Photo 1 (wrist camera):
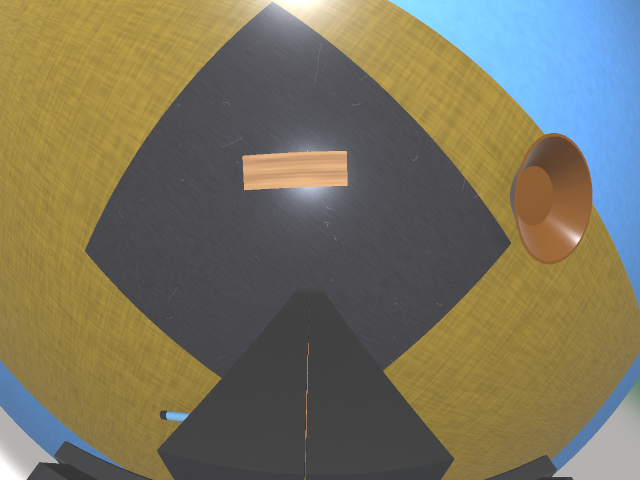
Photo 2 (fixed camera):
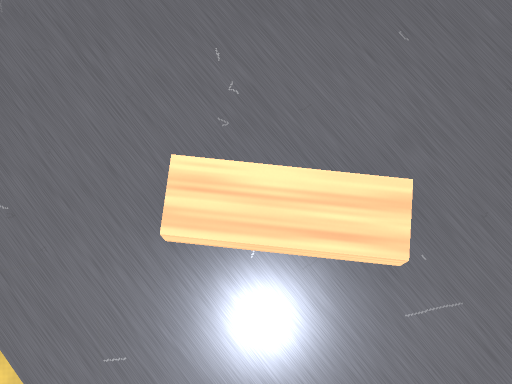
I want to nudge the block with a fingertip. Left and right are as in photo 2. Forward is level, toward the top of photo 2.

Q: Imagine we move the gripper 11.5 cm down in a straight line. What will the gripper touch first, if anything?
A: Nothing
